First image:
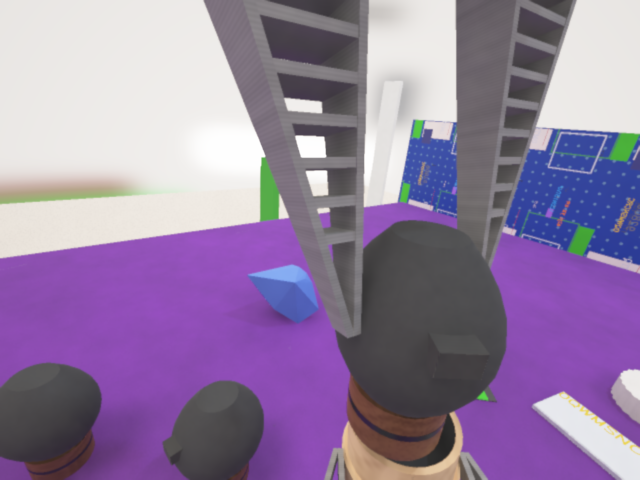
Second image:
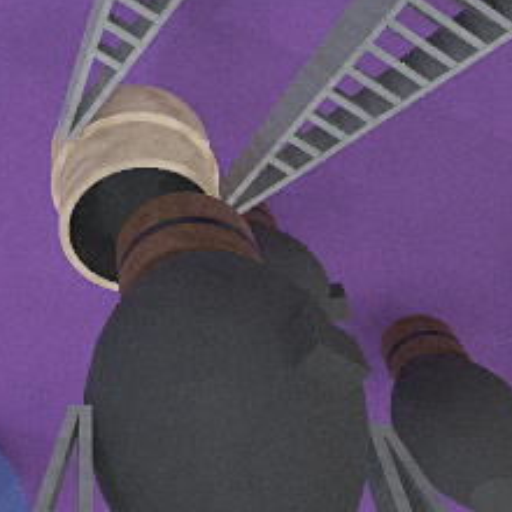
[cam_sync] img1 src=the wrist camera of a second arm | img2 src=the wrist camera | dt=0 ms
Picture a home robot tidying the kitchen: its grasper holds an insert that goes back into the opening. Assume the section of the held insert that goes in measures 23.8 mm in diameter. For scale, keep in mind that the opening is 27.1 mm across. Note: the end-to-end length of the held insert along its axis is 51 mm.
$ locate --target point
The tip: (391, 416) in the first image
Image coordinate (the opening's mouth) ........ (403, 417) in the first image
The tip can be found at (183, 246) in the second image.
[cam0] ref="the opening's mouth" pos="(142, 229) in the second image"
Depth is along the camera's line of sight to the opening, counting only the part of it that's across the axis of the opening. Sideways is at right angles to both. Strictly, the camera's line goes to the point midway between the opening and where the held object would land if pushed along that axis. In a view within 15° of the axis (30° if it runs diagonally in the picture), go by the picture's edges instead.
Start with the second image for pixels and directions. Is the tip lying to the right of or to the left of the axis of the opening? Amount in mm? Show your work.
Tip at (183, 246), opening at (142, 229)
Gap along the axis ≈ 5.6 mm
Pushed straight in, it lands at (178, 224)
Its miss has a component of 36.1 px to the right
Scale that way ≈ 5.52 px/mm
Offset = 36.1 / 5.52 = 6.5 mm
Answer: 6.5 mm right

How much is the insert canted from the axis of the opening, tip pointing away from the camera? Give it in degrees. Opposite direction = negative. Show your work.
If it were straight, the insert would be seen about 43° from end-on
It's seen about 40° from end-on
Its tail end leans 43 - 40 = 3° nearer to the camera, so its tip points further from the camera
Answer: 3
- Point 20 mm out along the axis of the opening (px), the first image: (412, 360)
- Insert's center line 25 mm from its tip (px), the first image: (407, 338)
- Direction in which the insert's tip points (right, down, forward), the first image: [-0.05, 0.92, 0.38]
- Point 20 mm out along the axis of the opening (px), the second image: (158, 317)
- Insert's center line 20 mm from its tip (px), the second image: (204, 339)
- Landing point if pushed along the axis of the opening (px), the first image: (389, 431)

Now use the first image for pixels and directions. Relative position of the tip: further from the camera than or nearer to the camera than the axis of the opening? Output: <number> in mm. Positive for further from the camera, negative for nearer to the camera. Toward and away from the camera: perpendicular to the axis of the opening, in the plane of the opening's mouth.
-5.8
